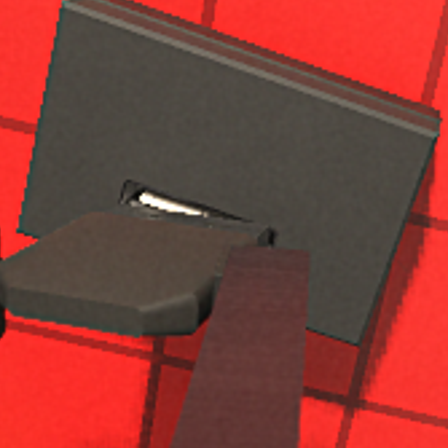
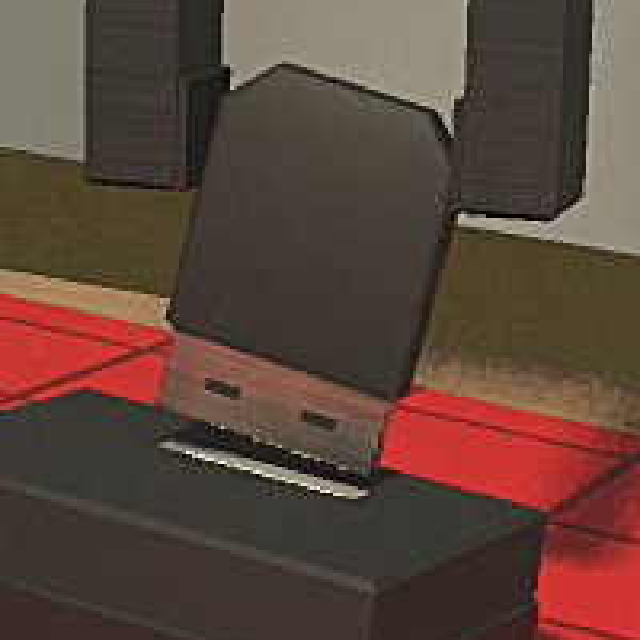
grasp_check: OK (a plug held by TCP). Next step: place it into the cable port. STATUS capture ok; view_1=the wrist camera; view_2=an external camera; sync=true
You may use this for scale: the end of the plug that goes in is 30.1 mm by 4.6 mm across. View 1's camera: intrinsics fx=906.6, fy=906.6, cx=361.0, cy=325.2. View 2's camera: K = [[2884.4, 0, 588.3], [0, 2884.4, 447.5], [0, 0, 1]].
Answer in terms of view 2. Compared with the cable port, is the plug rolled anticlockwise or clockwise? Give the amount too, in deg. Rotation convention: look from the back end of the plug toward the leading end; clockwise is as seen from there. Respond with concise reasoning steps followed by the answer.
Across its leading end, its midline runs from [159, 402] to [373, 474]
Matched to the cable port, that would run from [171, 397] to [362, 479]
So it's rolled about 14° anticlockwise
Answer: 14° anticlockwise

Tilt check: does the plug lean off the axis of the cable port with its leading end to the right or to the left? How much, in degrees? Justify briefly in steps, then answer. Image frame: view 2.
Leading end at [265, 438]
30 mm back along its center line: [322, 221]
If it were straight, that would be at [292, 213]
The difference has a component of 31.0 px to the right
At about 7.86 px/mm, that's 31.0 / 7.86 = 3.9 mm
Its back end leans asin(3.9 / 30) = 7° that way, so its leading end points to the left
Answer: 7° left

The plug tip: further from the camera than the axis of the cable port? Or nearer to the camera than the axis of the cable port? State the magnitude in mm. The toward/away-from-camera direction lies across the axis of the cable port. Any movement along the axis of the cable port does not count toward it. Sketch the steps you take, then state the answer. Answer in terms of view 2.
View 2: leading end at [265, 438], cable port at [262, 468]
View 1: leading end at [193, 224], cable port at [198, 219]
Let g be the gap along the axis, d the offset away from view 2's camera, and s the offset to the right in view 2
s ≈ 0.0 mm
In view 2 it looks 4.0 mm out along the axis: 0.96 g + 0.27 d = 4.0
In view 1 it looks 0.0 mm across the axis (right is positive): 0.78 d - 0.63 s = 0.0
Solving: g = 4.2 mm, d = 0.0 mm
Answer: 0.0 mm

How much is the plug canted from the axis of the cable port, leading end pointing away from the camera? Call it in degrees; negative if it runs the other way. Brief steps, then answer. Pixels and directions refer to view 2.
If it were straight, the plug would be seen about 75° from end-on
It's seen about 73° from end-on
Its back end leans 75 - 73 = 2° nearer to the camera, so its leading end points further from the camera
Answer: 2
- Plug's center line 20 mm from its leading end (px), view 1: [151, 255]
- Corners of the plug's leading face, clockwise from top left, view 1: [120, 202], [269, 224], [268, 247], [120, 225]
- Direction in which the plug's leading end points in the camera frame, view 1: [0.19, -0.36, 0.91]
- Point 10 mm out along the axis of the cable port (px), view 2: [270, 395]
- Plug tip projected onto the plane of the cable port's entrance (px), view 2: [262, 468]
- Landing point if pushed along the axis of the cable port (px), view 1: [198, 219]

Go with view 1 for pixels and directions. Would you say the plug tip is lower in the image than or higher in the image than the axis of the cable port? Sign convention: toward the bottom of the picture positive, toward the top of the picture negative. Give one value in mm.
0.0
